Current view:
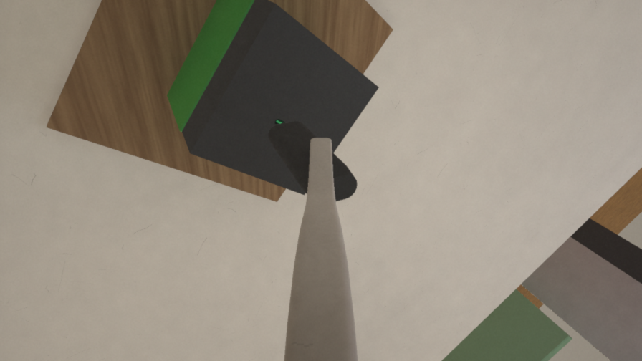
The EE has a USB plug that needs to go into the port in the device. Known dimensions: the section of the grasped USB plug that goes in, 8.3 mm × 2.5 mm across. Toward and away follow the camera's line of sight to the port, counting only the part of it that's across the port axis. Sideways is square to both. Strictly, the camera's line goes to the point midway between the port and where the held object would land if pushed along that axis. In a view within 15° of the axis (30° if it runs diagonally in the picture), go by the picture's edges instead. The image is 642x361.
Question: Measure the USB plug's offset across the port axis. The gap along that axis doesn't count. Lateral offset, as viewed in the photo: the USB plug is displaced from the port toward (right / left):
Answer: Left
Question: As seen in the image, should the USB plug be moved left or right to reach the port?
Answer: Right
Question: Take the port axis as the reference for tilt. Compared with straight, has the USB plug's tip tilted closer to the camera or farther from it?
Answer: Farther from the camera.
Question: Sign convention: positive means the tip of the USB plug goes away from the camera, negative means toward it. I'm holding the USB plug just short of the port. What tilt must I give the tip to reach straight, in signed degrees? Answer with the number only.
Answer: -9
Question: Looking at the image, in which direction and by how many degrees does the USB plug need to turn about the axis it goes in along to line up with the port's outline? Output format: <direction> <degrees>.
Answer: clockwise 39
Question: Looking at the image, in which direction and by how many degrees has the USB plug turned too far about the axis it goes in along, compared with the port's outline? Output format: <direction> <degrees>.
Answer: counterclockwise 39
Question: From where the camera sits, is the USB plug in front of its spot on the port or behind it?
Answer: in front
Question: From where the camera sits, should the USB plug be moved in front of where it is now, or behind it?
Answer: behind
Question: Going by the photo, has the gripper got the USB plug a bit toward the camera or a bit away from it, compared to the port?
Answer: A bit toward the camera, 9 mm.
